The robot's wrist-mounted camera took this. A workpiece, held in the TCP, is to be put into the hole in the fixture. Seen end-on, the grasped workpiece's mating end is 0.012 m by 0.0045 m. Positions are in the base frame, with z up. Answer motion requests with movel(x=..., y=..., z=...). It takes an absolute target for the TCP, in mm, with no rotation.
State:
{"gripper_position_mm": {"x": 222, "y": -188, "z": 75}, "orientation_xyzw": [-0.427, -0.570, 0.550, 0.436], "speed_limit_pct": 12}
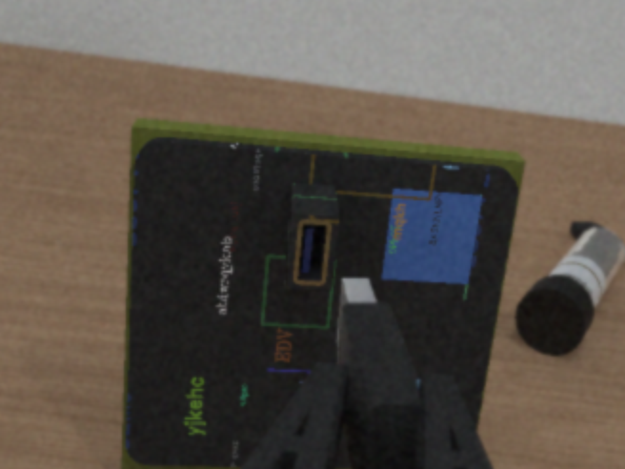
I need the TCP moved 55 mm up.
movel(x=222, y=-188, z=130)
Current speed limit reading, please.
12%
